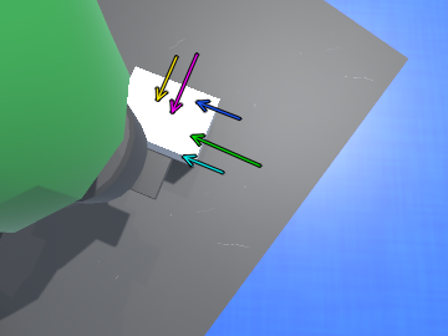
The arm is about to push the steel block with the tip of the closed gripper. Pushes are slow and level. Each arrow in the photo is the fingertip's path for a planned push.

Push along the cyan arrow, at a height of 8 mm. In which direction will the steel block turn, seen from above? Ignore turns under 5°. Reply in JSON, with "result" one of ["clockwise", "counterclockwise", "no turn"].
{"result": "clockwise"}
